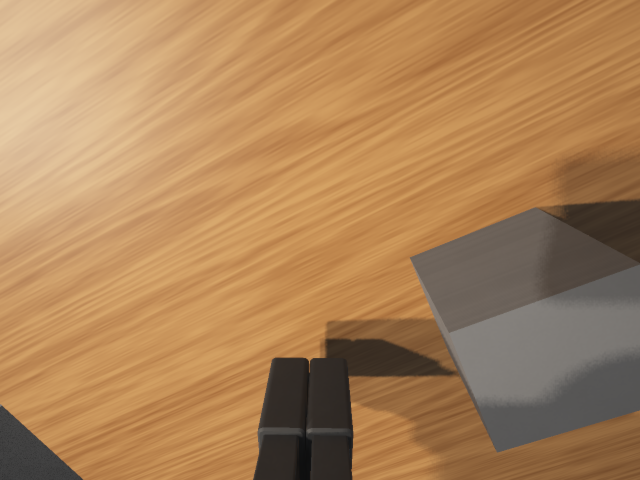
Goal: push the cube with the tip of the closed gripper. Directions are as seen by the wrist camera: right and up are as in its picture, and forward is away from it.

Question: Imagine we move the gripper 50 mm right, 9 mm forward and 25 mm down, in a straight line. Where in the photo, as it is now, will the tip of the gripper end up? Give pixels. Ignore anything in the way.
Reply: [471, 456]

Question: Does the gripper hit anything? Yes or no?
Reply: No
